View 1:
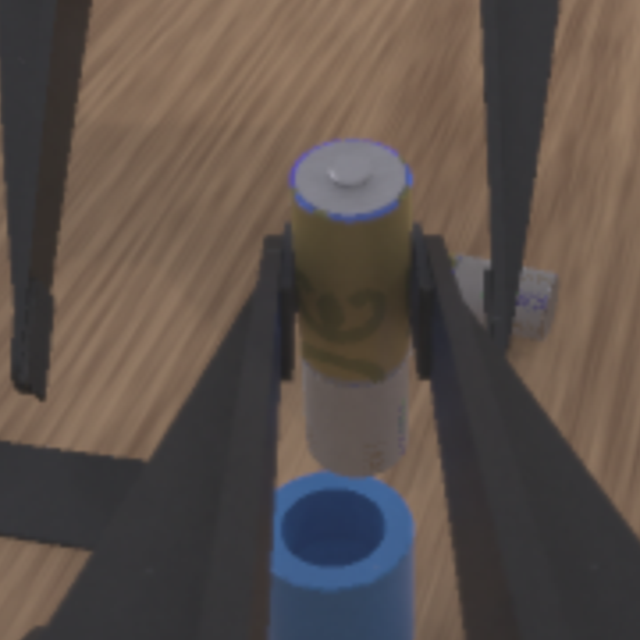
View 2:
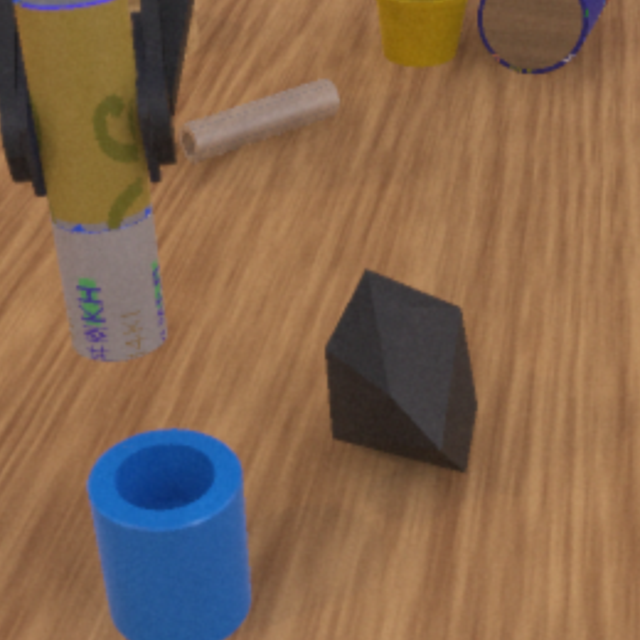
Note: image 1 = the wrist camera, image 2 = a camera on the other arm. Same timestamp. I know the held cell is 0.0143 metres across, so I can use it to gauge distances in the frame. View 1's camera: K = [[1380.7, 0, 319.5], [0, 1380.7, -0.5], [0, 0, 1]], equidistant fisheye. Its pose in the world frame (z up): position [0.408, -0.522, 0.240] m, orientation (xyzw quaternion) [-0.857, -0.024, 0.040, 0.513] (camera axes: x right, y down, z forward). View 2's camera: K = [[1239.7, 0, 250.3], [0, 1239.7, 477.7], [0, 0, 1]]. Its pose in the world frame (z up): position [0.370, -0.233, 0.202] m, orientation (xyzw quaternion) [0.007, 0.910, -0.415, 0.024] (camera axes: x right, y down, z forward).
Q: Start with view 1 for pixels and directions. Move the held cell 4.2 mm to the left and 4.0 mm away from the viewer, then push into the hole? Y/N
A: No. Tilt the held cell's rear end 6° away from the viewer, pivoting on its bottom. Then make that move, and slide it straight in.
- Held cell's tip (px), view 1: (357, 439)
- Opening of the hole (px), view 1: (333, 527)
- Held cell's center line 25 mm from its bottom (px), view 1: (354, 321)
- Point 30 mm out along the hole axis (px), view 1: (324, 391)
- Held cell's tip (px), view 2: (120, 339)
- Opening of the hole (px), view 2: (164, 476)
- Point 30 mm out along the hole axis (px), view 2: (144, 318)
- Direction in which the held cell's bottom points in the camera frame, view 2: [0.07, 0.82, 0.57]
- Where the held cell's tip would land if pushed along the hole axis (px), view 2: (137, 462)
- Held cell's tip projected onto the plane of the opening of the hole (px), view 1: (361, 545)
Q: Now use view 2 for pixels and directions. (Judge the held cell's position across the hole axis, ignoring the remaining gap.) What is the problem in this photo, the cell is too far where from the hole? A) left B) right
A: A
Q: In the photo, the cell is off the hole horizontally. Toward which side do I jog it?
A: The right side
